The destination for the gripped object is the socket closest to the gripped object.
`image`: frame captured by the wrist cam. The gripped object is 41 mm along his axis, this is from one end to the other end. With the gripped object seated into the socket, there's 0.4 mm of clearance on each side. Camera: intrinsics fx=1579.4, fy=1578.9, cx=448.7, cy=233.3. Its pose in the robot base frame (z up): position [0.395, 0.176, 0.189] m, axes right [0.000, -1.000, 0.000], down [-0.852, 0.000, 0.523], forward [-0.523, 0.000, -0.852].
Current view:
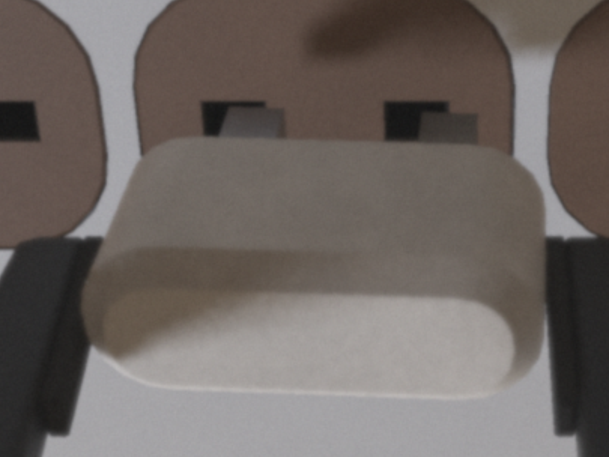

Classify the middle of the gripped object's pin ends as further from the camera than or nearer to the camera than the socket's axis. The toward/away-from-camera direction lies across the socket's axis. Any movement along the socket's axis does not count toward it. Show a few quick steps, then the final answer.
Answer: Leading end at (354, 123), socket at (325, 121)
Gap along the axis ≈ 9.7 mm
Pushed straight in, it lands at (358, 85)
Its miss has a component of 40.1 px nearer to the camera
Scale that way ≈ 7.42 px/mm
Offset = 40.1 / 7.42 = 5.4 mm
So: nearer

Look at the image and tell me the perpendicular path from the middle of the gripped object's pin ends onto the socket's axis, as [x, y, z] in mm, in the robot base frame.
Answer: [-4.8, 4.1, 0.0]

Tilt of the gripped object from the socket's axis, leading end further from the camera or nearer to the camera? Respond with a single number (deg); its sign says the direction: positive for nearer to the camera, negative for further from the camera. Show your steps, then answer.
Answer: If it were straight, the gripped object would be seen about 28° from end-on
It's seen about 31° from end-on
Its rear end leans 31 - 28 = 3° further from the camera, so its leading end points nearer to the camera
So: 3

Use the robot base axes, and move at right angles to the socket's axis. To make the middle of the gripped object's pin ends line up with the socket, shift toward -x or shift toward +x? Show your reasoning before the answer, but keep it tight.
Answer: Move to the right ≈ -3.4 mm, along [-0.15, -0.99, 0.00]
Move further from the camera ≈ 5.4 mm, along [-0.99, 0.15, 0.00]
x: -3.4 × -0.15 + 5.4 × -0.99 = -4.8 mm
So: -x

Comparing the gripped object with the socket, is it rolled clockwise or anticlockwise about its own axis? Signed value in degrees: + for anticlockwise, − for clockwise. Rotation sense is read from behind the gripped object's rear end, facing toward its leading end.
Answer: 0

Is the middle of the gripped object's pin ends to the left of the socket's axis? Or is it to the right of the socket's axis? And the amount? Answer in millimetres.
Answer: right, 3.4 mm

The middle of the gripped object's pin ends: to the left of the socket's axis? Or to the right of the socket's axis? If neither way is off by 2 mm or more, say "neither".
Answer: right

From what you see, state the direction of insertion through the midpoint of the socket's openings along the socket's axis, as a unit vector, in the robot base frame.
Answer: [0.00, 0.00, -1.00]

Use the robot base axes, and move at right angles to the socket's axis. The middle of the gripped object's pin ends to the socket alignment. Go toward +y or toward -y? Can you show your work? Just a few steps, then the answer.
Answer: Move to the right ≈ -3.4 mm, along [-0.15, -0.99, 0.00]
Move further from the camera ≈ 5.4 mm, along [-0.99, 0.15, 0.00]
y: -3.4 × -0.99 + 5.4 × 0.15 = 4.2 mm
So: +y

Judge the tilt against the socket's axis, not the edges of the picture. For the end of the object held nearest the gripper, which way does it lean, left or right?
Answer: left

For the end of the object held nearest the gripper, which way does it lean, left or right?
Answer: left

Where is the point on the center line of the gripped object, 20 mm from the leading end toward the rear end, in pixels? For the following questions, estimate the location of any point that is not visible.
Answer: (333, 220)

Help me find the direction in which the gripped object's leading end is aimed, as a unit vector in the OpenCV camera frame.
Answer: [0.06, -0.56, 0.82]

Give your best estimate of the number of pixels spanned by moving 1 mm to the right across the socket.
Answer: 8.3

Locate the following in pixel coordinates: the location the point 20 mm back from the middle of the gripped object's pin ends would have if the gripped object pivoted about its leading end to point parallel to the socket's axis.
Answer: (344, 212)
